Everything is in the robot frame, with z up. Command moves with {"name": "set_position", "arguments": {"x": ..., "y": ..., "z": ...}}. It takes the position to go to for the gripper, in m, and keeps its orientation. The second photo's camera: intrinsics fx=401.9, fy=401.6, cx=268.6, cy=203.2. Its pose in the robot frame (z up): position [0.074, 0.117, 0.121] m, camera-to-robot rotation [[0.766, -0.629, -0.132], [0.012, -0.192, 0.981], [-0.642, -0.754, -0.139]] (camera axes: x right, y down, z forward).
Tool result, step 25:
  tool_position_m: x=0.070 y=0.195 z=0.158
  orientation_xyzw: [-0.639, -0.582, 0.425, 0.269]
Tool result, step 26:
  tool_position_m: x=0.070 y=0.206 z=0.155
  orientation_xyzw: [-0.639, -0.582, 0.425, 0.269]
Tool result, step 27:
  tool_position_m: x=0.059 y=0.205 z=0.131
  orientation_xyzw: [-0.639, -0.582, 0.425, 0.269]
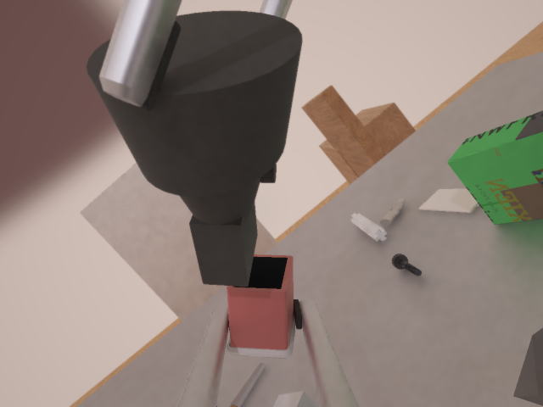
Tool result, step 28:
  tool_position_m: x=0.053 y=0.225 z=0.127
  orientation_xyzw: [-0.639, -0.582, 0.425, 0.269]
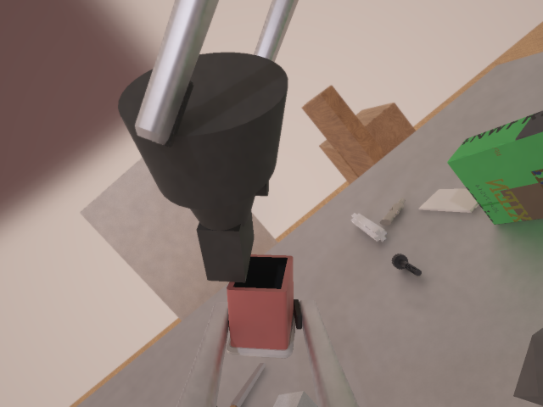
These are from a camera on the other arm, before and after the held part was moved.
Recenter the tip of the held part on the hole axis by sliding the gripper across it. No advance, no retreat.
{"name": "set_position", "arguments": {"x": 0.061, "y": 0.223, "z": 0.120}}
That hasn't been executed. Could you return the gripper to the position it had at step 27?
{"name": "set_position", "arguments": {"x": 0.059, "y": 0.205, "z": 0.131}}
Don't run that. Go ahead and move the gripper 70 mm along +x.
{"name": "set_position", "arguments": {"x": 0.123, "y": 0.225, "z": 0.127}}
